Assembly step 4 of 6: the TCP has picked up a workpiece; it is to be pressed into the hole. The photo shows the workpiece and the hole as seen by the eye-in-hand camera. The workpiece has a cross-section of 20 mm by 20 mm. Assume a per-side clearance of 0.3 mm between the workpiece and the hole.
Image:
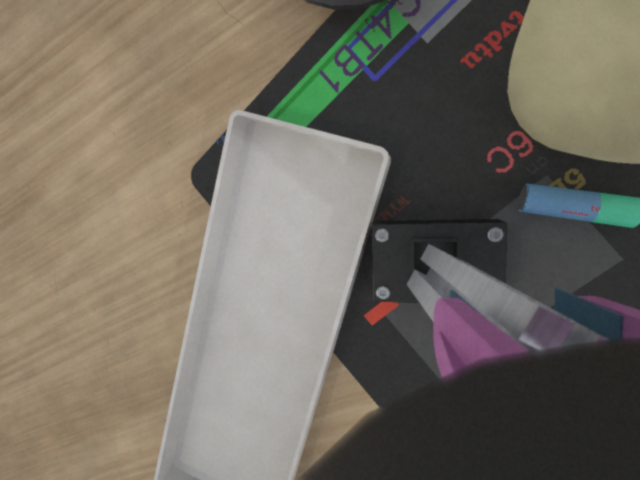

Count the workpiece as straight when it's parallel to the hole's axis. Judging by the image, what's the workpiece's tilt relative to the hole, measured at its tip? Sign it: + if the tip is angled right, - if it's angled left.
-10.2°
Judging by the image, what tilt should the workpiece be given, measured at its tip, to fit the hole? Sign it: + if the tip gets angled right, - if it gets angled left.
10.2°
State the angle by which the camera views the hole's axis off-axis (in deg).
11.8
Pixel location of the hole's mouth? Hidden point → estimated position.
[435, 262]
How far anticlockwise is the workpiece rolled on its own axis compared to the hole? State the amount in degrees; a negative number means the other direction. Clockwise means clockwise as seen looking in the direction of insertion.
-28.3
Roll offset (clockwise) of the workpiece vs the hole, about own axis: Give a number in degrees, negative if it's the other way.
28.3
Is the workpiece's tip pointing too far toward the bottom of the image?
Yes
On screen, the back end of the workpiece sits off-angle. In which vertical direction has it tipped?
Up
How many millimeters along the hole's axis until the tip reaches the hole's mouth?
Hard to tell when looking along the axis: roughly 22 to 42 mm. A side view would help.
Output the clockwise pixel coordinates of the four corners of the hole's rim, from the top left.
[413, 242], [457, 242], [456, 283], [413, 282]
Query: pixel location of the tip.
[438, 274]
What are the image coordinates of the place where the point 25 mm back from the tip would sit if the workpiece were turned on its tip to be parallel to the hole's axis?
[442, 290]
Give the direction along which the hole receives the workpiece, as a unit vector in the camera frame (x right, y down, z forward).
[0.24, -0.14, 0.96]
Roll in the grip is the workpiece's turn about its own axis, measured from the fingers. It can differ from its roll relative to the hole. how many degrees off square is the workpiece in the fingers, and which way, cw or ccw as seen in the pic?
28.3° cw
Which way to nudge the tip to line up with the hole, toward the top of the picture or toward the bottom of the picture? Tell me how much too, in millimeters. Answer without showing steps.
0 mm
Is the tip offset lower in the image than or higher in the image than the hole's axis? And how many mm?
0 mm
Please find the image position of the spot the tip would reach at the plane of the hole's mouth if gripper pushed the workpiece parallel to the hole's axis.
[435, 263]
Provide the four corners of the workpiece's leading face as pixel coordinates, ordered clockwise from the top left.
[428, 244], [470, 264], [447, 304], [406, 284]
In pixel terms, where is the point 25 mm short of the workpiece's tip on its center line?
[455, 288]
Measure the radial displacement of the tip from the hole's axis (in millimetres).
0
